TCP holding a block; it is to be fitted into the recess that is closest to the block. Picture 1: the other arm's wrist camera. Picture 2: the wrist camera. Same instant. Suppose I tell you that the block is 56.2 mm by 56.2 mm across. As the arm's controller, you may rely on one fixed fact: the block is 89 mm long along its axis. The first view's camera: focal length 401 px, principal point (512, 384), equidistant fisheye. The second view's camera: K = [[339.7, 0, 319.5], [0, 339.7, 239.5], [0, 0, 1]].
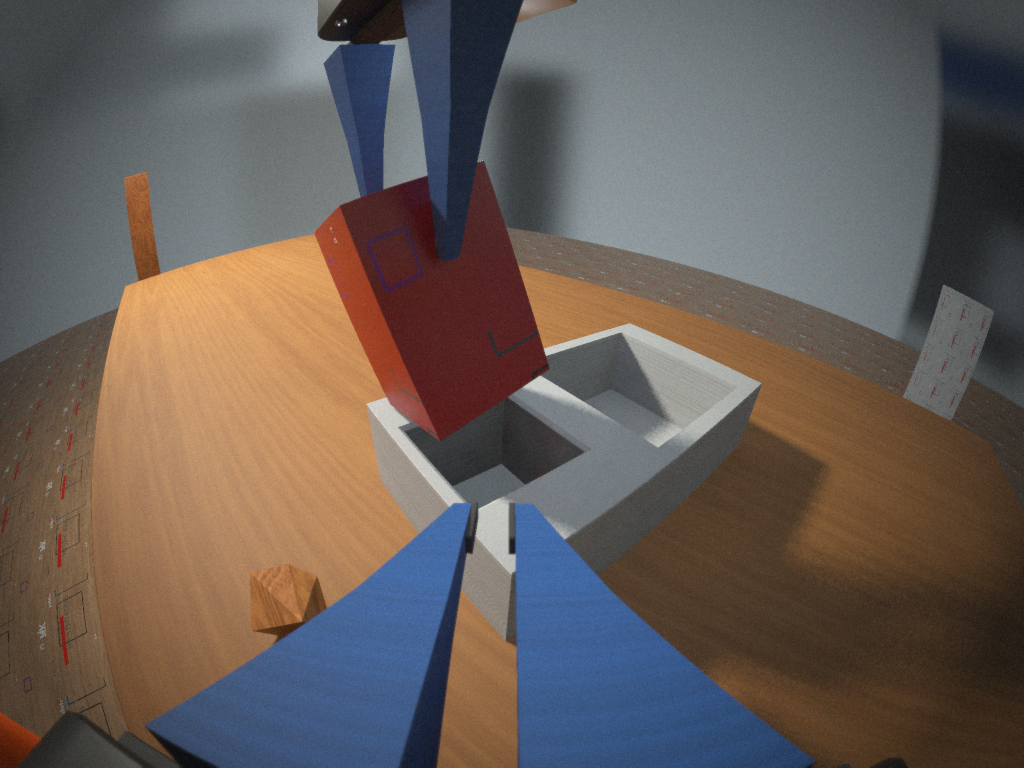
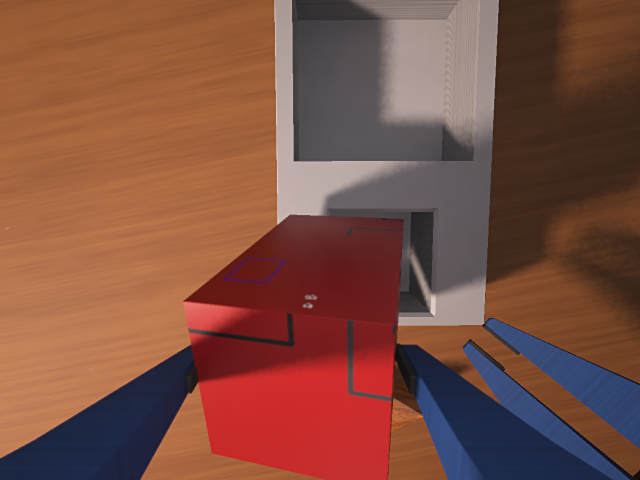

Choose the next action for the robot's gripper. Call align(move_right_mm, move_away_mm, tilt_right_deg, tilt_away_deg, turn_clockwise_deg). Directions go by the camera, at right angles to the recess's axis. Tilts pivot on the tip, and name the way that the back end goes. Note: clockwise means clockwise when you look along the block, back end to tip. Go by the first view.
align(12.5, -17.8, 20, -4, 0)
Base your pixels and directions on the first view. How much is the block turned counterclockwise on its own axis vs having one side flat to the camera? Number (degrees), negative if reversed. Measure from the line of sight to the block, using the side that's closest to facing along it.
21.9
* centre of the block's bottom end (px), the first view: (464, 388)
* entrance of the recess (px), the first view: (492, 439)
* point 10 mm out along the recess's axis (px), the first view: (492, 420)
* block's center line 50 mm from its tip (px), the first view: (422, 284)
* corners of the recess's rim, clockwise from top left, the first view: (403, 428), (504, 391), (585, 448), (474, 507)
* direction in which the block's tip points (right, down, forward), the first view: [0.30, 0.85, 0.43]
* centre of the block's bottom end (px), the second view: (345, 269)
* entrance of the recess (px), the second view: (381, 263)
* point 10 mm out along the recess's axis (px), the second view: (385, 266)
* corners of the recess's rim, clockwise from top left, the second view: (330, 212), (434, 211), (431, 313), (330, 313)
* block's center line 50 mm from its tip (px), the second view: (321, 322)
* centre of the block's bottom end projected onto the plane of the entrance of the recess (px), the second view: (343, 264)
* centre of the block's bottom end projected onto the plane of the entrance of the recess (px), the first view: (464, 415)
